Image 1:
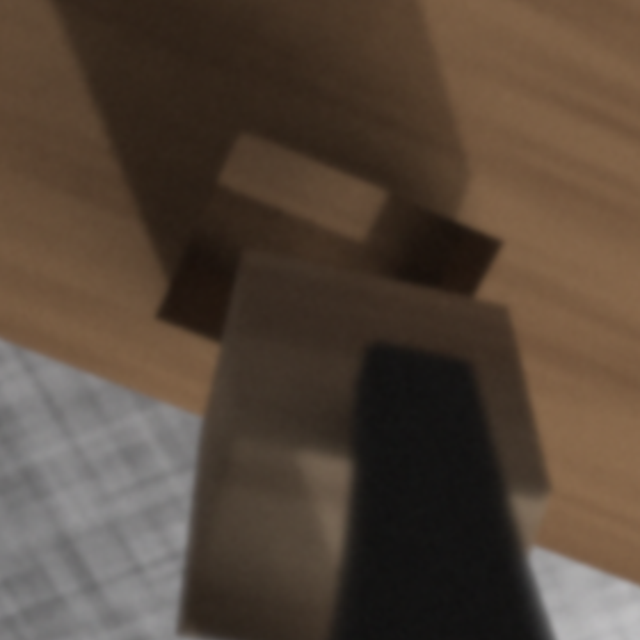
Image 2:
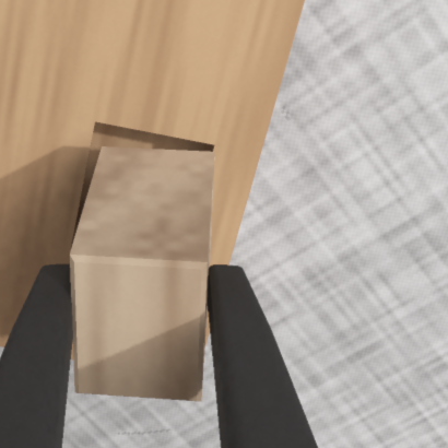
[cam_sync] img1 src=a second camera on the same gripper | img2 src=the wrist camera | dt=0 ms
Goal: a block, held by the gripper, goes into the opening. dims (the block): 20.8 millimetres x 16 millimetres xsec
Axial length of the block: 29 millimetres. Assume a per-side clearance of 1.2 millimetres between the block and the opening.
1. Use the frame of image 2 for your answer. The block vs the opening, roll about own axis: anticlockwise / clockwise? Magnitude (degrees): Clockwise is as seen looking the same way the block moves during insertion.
11 deg anticlockwise
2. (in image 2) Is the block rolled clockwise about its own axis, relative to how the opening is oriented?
no
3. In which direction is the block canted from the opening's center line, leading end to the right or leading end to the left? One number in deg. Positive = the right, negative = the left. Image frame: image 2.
3
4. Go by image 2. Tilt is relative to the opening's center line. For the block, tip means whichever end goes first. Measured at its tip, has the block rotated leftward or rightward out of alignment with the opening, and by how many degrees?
Rightward, 3°
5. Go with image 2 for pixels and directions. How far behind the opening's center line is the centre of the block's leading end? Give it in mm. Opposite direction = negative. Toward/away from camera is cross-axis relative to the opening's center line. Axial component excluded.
-2.9
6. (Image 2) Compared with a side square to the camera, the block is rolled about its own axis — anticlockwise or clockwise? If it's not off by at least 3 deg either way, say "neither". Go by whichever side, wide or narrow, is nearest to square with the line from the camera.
anticlockwise
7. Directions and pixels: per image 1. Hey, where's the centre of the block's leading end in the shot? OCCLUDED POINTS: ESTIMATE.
[352, 365]
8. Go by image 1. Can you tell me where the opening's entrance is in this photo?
[327, 280]
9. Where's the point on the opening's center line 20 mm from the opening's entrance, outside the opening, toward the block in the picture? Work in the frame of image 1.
[325, 405]
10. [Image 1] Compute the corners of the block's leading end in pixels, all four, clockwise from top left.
[250, 253], [497, 307], [448, 470], [209, 421]
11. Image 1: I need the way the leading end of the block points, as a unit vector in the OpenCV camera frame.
[-0.03, -0.39, 0.92]
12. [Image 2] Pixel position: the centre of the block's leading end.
[157, 210]
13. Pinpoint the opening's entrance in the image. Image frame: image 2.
[140, 198]
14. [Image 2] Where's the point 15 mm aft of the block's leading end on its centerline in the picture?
[148, 267]
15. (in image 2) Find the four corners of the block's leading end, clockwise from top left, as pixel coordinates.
[106, 148], [210, 153], [205, 269], [108, 263]
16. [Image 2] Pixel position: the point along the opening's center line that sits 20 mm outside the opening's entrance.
[133, 271]
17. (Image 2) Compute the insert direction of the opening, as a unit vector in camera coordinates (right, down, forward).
[0.04, -0.46, 0.89]
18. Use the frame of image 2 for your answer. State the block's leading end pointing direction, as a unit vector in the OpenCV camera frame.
[0.10, -0.46, 0.88]
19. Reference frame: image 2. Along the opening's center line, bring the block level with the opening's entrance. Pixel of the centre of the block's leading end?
[159, 183]
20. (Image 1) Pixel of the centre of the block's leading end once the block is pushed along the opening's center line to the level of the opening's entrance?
[351, 317]
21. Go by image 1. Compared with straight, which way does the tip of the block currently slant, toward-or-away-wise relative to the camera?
Away from the camera
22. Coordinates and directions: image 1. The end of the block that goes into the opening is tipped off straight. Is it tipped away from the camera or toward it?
away
